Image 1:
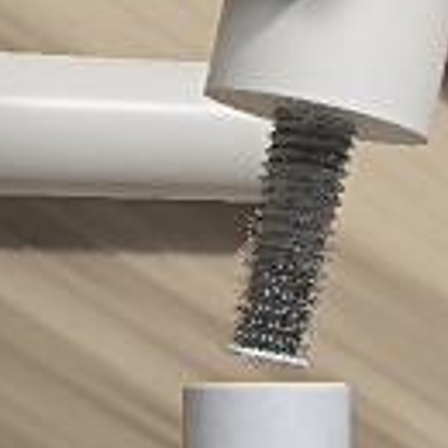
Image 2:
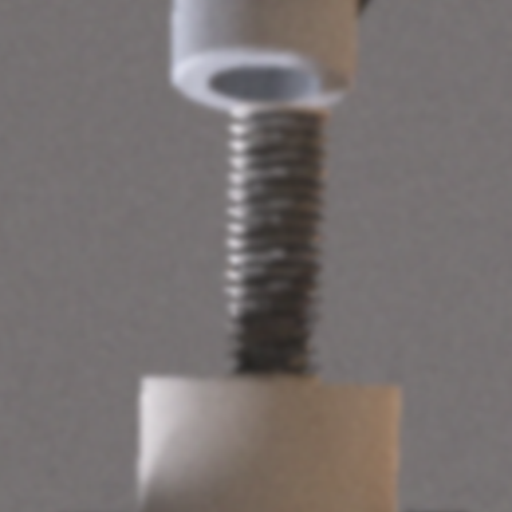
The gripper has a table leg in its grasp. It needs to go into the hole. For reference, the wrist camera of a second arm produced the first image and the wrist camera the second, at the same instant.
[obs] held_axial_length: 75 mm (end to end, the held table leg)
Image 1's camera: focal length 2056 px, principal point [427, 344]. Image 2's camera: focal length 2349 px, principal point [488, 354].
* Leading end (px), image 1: [264, 360]
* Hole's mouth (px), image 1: [266, 383]
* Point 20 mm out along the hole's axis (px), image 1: [266, 151]
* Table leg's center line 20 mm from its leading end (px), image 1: [312, 135]
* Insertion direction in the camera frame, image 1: [0.00, 1.00, -0.03]
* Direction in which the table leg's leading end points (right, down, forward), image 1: [-0.21, 0.98, -0.03]
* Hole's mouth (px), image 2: [264, 84]
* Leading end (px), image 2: [281, 109]
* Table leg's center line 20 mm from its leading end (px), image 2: [272, 362]
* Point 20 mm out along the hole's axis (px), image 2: [259, 330]
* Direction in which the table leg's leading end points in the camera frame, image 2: [0.03, -1.00, 0.03]
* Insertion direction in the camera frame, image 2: [0.00, -0.97, 0.23]
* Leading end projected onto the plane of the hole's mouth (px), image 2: [282, 84]
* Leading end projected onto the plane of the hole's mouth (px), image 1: [264, 383]
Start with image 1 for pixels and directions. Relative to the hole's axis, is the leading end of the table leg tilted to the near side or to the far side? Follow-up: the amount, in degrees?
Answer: 1° to the far side
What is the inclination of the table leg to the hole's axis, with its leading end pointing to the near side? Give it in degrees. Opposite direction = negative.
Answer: -1
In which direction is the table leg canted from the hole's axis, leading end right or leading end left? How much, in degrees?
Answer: 12° left
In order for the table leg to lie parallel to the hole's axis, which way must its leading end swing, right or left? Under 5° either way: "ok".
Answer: Right
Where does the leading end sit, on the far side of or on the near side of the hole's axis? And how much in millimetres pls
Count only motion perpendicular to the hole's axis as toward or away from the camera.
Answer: 1.4 mm to the far side
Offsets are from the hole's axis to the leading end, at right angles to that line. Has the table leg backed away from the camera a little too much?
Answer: Yes
